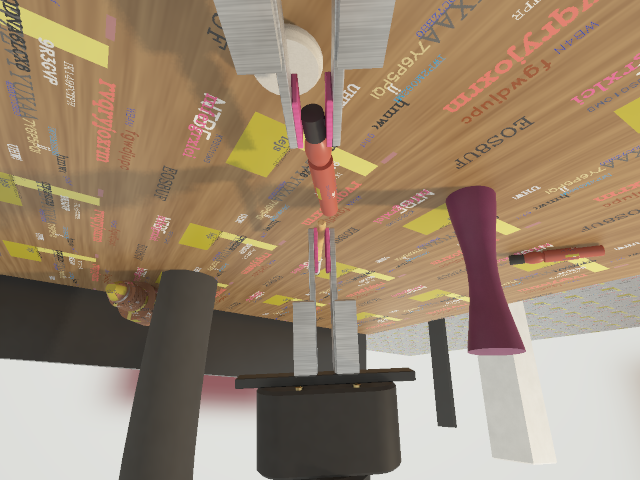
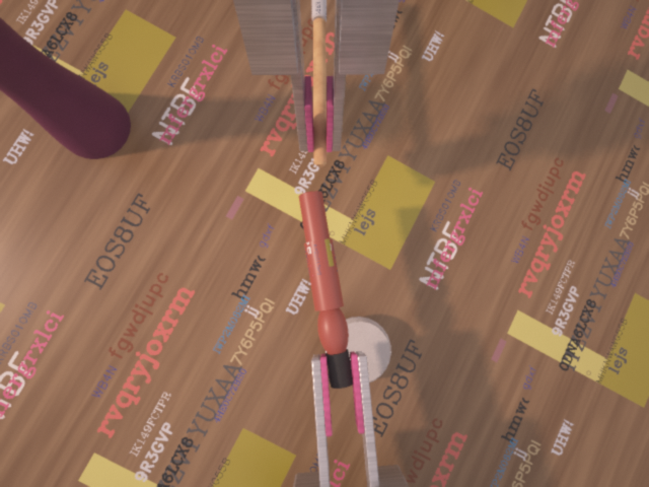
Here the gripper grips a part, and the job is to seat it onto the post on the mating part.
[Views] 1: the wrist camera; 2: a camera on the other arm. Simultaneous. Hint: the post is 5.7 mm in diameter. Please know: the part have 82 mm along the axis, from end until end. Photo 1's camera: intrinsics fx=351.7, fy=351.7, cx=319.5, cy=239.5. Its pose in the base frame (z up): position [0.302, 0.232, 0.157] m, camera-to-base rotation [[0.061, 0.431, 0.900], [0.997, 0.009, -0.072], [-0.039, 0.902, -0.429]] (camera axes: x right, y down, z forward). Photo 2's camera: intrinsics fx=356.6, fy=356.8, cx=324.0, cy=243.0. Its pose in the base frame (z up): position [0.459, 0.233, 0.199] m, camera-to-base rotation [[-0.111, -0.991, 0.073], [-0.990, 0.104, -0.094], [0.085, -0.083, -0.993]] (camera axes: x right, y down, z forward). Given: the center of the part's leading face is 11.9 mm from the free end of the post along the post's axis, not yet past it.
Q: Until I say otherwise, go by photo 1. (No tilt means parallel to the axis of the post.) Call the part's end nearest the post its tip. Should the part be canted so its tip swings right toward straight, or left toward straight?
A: Left

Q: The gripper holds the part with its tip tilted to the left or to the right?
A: The tip is tilted to the right.

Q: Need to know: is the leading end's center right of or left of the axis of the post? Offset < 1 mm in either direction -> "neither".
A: right

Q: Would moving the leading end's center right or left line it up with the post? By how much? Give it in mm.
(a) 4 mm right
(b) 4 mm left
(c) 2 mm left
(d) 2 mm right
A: b

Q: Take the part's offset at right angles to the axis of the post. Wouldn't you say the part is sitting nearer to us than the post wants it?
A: No

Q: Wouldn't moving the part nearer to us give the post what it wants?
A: Yes

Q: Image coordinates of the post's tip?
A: (321, 222)

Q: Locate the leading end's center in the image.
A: (329, 209)

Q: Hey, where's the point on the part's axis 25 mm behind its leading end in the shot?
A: (325, 187)

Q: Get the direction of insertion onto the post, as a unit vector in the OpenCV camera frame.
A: [-0.05, 0.39, 0.92]

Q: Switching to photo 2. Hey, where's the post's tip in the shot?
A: (320, 165)

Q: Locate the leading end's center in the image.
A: (310, 194)

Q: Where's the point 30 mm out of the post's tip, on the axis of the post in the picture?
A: (320, 233)

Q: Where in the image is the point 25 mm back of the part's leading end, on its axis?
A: (319, 250)

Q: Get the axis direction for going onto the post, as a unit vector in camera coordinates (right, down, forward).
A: [-0.01, -0.99, 0.13]

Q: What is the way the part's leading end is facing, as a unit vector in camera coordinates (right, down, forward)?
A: [-0.17, -0.98, 0.09]

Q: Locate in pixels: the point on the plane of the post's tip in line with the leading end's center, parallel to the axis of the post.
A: (310, 168)

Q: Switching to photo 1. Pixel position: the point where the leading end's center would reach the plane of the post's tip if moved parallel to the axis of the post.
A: (328, 217)

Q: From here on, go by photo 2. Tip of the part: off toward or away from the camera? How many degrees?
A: Toward, 2°

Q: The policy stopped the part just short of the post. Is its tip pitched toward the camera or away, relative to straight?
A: Its tip is pitched toward the camera.
